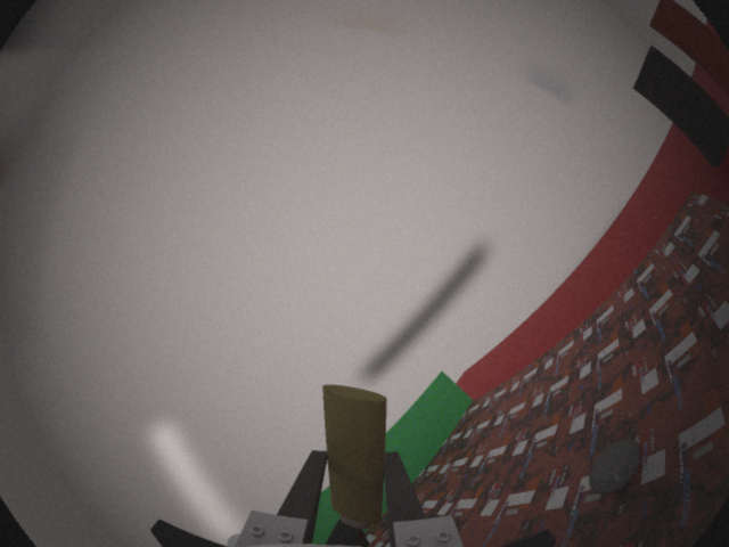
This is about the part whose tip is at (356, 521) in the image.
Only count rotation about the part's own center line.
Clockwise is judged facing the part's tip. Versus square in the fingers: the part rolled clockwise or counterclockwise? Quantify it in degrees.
26 degrees counterclockwise
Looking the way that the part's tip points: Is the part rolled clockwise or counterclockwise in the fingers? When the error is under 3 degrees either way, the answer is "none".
clockwise
